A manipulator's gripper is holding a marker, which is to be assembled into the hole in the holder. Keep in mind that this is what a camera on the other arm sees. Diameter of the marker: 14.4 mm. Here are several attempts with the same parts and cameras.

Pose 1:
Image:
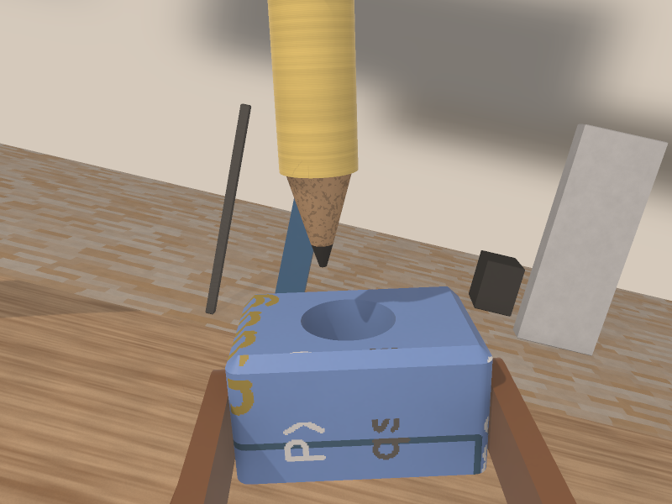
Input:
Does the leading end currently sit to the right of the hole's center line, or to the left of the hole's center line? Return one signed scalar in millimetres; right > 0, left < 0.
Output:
-4

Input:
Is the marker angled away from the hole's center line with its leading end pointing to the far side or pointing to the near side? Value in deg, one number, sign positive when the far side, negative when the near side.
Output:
0.0

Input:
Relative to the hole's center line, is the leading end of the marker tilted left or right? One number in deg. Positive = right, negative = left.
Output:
0.0

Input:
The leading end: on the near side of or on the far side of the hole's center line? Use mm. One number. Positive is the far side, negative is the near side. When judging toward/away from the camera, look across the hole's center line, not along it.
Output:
3

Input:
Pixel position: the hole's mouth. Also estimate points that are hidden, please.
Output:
[348, 318]

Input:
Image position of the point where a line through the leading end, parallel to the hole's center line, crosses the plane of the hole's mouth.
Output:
[325, 311]

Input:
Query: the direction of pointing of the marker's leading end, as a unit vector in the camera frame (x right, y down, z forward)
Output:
[0.04, 0.95, 0.32]

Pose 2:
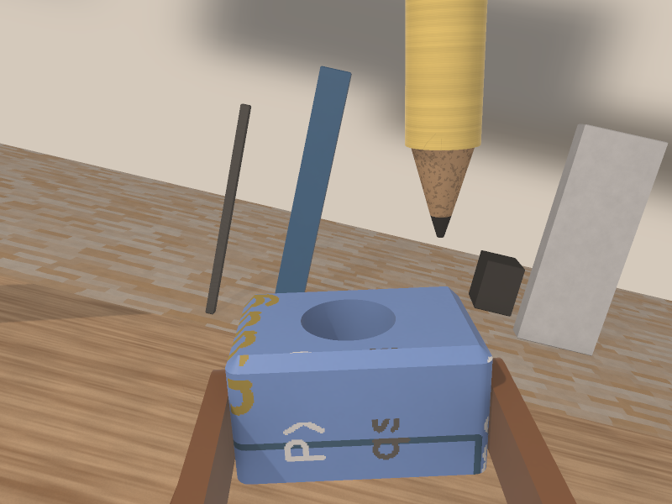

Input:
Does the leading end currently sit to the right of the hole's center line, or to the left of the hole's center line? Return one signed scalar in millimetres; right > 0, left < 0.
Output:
18

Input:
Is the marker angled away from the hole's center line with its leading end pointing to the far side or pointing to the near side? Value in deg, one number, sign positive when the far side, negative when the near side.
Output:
0.0

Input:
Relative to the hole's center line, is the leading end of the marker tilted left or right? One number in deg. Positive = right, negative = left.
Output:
0.0

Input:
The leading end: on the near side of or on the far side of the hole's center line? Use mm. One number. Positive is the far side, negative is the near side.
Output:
13

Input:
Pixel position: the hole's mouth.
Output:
[348, 318]

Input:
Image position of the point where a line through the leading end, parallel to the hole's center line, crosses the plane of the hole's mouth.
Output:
[439, 293]

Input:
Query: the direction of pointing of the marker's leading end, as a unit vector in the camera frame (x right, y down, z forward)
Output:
[0.04, 0.95, 0.32]
